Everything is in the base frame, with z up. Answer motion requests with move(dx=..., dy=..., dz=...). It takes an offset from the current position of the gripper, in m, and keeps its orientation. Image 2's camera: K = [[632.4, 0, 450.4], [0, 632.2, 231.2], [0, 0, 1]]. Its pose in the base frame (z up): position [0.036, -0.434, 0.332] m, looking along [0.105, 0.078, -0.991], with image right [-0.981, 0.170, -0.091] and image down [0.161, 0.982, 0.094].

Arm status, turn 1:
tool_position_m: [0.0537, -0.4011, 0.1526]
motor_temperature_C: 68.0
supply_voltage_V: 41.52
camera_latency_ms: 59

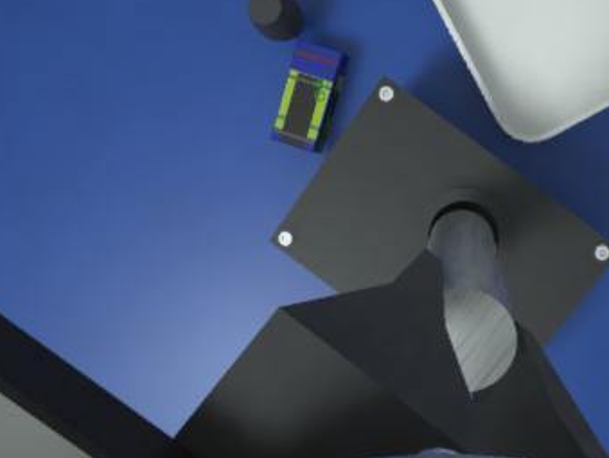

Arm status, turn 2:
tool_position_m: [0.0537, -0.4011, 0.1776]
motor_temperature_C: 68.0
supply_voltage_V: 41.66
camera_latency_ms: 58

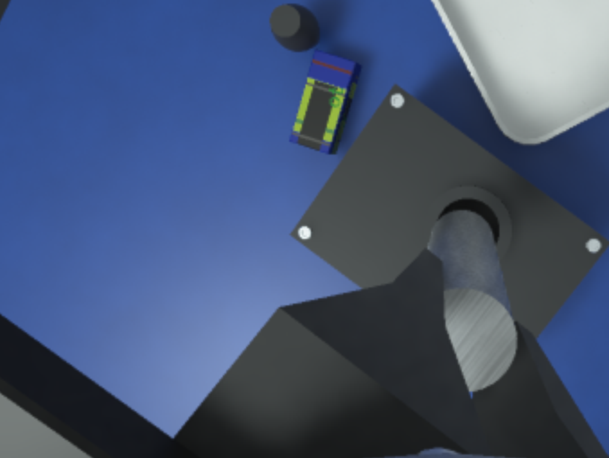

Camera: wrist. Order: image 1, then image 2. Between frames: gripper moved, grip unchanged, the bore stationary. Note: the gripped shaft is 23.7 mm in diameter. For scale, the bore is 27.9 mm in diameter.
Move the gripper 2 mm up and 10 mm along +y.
move(dx=0.0000, dy=0.0100, dz=0.0020)
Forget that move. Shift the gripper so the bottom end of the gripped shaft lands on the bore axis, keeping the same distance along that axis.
move(dx=0.0002, dy=-0.0006, dz=0.0000)
